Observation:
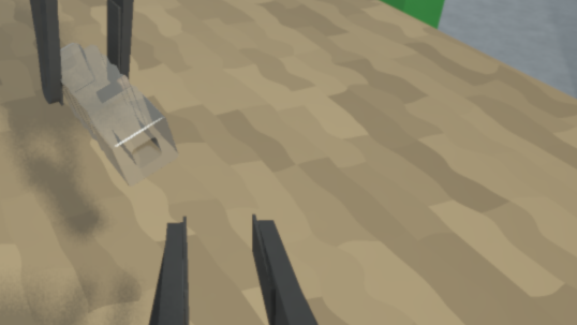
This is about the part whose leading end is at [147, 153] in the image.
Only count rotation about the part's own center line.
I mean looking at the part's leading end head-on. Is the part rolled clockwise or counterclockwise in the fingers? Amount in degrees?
20° counterclockwise

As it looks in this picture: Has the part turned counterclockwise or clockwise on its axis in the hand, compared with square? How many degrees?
20° counterclockwise

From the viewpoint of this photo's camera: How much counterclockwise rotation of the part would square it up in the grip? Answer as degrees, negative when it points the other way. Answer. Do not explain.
-20
